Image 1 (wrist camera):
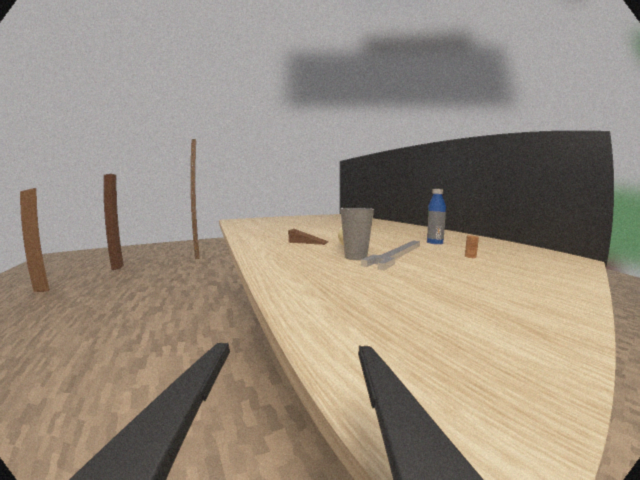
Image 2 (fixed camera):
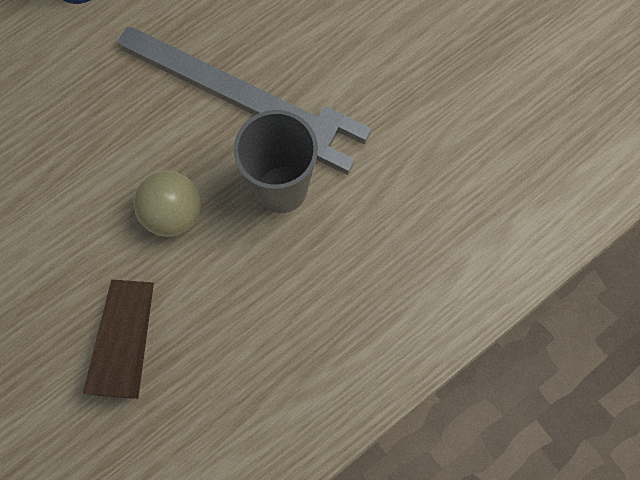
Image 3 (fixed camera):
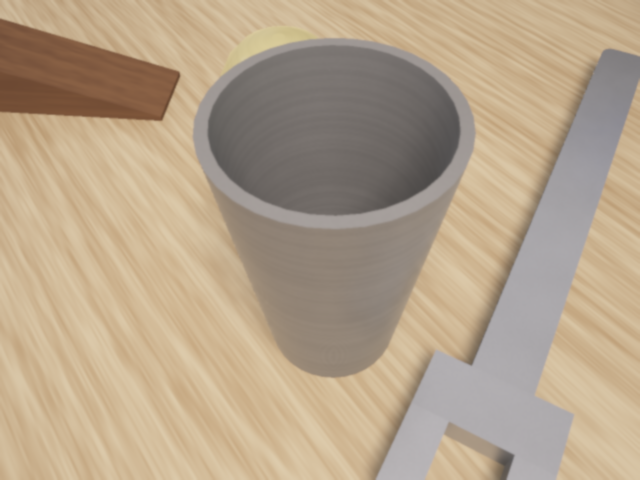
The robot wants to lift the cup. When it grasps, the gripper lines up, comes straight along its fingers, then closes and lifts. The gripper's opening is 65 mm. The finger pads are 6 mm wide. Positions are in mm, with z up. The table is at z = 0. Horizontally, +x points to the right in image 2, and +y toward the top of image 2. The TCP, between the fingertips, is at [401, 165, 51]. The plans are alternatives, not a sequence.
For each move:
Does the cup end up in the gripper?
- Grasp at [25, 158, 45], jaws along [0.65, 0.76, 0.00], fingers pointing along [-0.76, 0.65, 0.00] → No.
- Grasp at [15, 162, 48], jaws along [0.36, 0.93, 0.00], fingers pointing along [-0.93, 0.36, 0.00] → Yes.
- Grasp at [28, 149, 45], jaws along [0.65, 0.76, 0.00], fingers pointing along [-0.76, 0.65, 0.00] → No.
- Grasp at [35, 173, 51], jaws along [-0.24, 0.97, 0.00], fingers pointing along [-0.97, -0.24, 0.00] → No.
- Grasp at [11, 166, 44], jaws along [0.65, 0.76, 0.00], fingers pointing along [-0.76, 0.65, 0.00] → Yes.
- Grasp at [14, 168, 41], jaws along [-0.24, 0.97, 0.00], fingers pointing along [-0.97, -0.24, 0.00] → Yes.
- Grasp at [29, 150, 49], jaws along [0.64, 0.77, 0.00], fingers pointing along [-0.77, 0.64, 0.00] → No.
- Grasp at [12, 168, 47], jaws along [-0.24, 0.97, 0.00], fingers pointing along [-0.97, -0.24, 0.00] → Yes.
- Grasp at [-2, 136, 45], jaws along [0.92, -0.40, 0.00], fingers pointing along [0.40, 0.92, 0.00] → No.
